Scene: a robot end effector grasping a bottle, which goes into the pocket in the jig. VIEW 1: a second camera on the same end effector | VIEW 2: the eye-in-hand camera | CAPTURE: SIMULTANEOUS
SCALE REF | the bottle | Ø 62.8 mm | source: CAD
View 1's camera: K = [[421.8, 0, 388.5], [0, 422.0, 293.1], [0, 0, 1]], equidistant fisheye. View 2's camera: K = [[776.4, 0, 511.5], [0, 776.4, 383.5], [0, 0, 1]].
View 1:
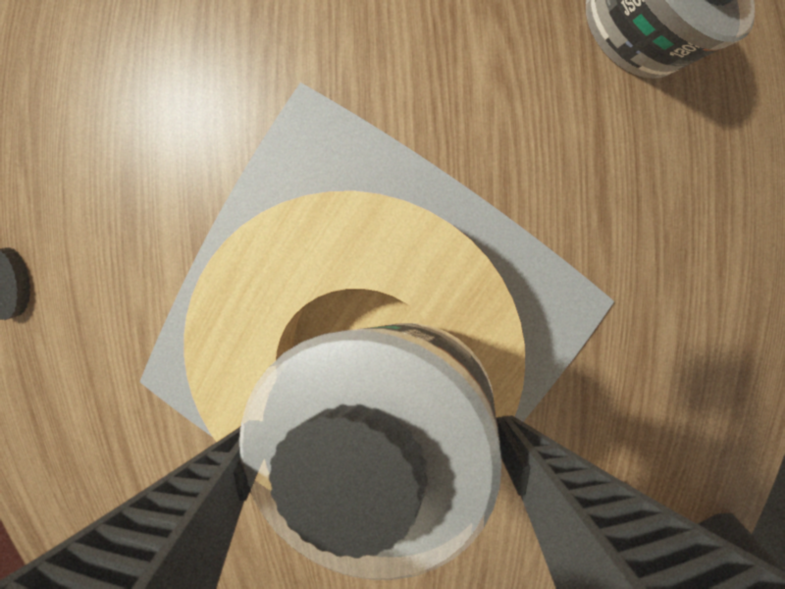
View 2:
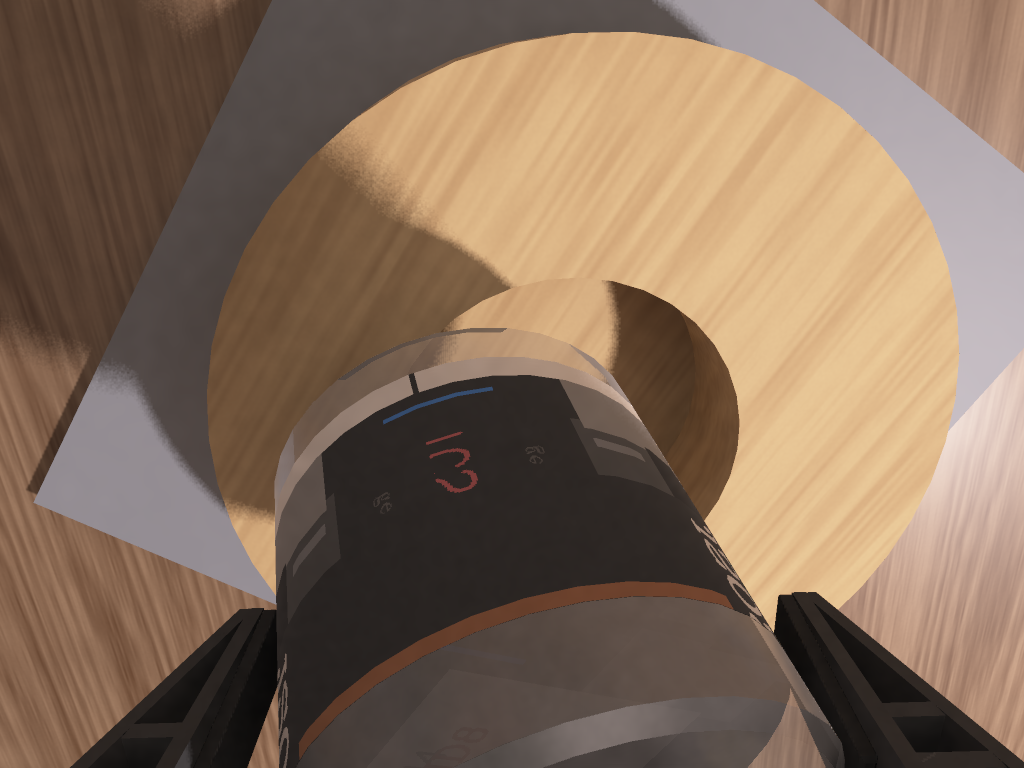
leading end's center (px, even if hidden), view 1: [408, 406]
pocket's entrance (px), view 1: [358, 373]
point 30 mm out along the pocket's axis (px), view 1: [347, 405]
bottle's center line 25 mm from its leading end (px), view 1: [395, 424]
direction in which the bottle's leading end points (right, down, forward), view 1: [0.22, 0.04, 0.98]
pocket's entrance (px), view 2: [566, 449]
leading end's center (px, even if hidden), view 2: [462, 476]
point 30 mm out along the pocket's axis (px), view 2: [592, 535]
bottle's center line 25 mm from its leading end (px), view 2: [496, 588]
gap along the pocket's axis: 18.3 mm
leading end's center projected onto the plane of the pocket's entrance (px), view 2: [460, 429]
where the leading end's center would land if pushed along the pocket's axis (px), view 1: [409, 387]
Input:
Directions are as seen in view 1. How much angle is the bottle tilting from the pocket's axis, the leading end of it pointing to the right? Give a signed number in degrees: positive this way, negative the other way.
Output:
12
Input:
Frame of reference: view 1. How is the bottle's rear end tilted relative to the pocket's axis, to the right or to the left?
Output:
left
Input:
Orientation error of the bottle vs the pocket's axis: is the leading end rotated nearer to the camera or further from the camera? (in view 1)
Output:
further
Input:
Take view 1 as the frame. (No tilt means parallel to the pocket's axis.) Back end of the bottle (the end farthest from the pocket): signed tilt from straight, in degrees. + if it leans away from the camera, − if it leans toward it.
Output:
-11°
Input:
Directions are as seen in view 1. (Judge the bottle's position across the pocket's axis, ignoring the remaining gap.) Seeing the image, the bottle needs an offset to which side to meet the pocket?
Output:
The left
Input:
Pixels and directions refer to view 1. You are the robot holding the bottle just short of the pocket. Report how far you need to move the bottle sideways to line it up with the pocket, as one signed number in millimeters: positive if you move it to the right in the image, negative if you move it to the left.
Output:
-21.6 mm
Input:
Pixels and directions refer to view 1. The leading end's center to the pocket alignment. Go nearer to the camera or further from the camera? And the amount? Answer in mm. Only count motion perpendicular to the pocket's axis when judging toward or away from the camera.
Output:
2.6 mm nearer
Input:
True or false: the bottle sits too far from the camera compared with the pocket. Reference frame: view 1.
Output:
True
